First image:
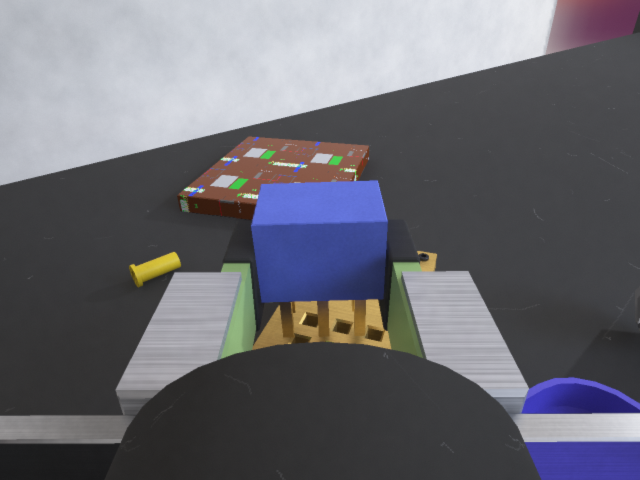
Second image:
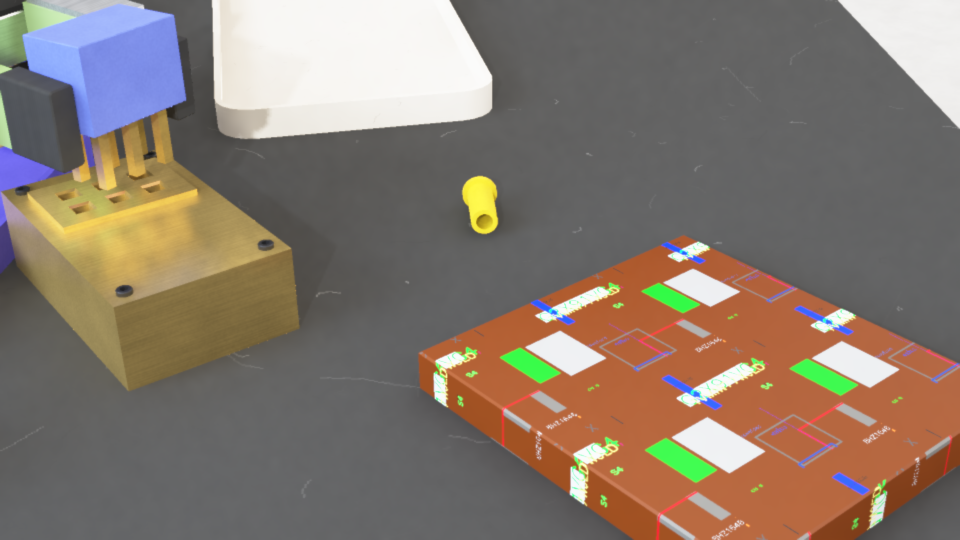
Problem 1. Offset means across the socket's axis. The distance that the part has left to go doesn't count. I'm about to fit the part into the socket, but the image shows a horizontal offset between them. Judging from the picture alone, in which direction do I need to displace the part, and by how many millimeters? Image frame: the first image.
Right, 5 mm.

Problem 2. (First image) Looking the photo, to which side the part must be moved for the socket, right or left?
Right

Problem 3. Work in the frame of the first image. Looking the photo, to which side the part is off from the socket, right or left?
Left

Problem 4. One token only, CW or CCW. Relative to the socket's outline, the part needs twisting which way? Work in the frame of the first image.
CW

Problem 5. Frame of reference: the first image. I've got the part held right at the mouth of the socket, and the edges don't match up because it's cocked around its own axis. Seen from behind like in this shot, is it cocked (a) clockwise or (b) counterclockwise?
b

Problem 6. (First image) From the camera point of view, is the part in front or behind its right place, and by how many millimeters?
Behind, 2 mm

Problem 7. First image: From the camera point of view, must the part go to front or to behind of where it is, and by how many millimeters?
To front, 2 mm
